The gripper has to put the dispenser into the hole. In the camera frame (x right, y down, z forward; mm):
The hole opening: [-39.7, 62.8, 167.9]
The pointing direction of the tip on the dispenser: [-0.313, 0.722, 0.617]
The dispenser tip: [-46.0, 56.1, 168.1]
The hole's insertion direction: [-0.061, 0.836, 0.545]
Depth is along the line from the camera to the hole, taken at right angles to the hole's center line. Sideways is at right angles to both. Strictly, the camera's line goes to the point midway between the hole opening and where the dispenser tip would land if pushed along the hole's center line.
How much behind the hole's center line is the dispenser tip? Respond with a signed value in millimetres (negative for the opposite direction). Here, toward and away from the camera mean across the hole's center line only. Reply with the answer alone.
6

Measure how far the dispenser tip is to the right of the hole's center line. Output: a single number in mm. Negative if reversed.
-5

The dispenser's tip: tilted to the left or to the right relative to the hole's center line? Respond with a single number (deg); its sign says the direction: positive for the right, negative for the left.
-12

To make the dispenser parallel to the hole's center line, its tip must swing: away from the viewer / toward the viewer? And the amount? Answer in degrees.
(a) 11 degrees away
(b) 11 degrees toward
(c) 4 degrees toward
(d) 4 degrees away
b
